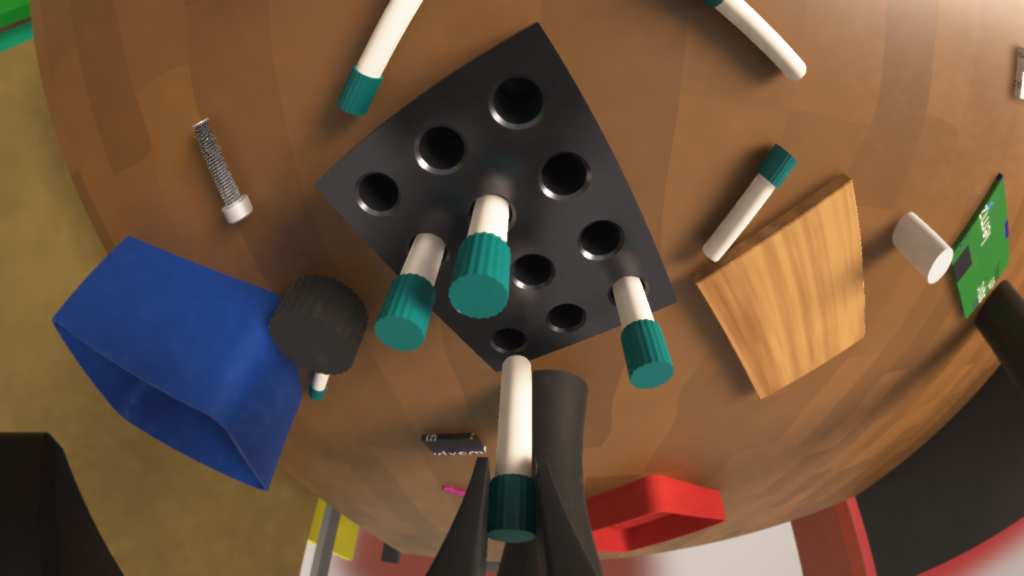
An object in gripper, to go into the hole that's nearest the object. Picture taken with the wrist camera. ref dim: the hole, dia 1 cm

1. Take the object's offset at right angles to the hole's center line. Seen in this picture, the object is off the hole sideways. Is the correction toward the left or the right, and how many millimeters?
Toward the left, 2.5 mm
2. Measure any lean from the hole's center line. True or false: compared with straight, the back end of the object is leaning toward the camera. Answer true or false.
true
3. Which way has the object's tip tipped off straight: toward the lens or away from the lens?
Away from the lens, by 5.0°.
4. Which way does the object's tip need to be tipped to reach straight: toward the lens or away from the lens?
Toward the lens, by 5.0°.
